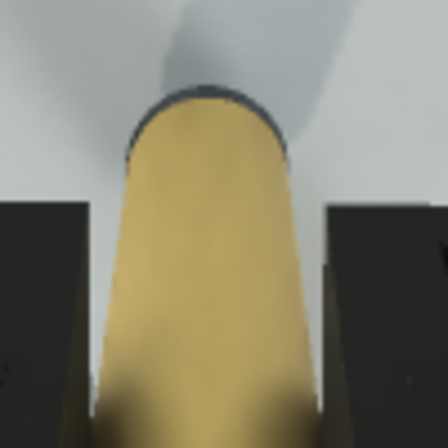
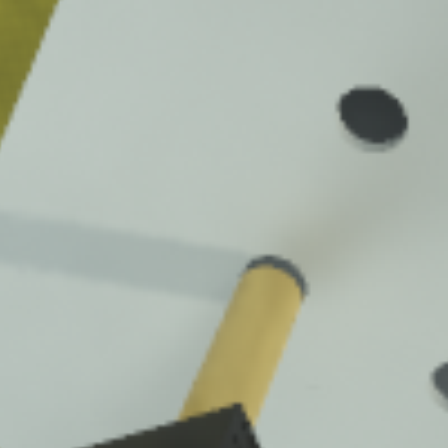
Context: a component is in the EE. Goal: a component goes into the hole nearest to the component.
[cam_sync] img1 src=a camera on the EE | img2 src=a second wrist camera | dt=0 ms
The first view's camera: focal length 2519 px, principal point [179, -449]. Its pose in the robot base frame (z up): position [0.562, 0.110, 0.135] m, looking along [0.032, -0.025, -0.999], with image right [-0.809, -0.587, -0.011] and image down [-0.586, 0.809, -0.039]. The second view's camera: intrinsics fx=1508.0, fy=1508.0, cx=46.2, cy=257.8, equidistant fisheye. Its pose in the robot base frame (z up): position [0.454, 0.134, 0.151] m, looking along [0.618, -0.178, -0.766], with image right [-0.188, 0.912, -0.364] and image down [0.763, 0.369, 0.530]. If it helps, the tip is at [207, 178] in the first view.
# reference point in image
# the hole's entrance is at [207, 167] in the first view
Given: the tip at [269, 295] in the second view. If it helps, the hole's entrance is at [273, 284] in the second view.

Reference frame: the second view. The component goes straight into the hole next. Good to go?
Yes. It's lined up and straight, so slide it straight in.
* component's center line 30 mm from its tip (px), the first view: [206, 403]
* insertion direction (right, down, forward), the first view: [0.01, 0.04, 1.00]
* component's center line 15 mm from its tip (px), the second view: [234, 380]
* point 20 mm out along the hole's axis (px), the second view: [221, 399]
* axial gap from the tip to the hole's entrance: 2.0 mm
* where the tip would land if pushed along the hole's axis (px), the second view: [273, 284]
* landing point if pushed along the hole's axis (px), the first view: [207, 168]

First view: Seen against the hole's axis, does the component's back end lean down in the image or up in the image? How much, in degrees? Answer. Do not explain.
down, 2°
